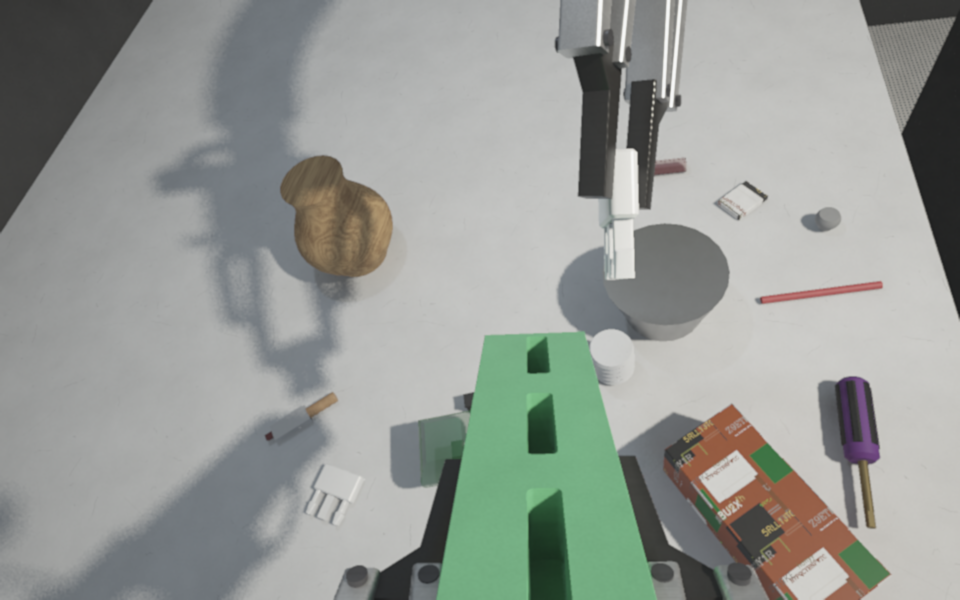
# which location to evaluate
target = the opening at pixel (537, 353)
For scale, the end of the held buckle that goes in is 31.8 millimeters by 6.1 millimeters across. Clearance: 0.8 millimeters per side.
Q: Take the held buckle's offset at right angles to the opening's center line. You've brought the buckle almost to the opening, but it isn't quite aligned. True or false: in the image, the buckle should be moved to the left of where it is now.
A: True
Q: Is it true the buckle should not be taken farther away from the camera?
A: Yes
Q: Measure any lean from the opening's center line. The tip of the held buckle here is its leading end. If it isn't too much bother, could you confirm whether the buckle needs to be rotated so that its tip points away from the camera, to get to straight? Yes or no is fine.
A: Yes
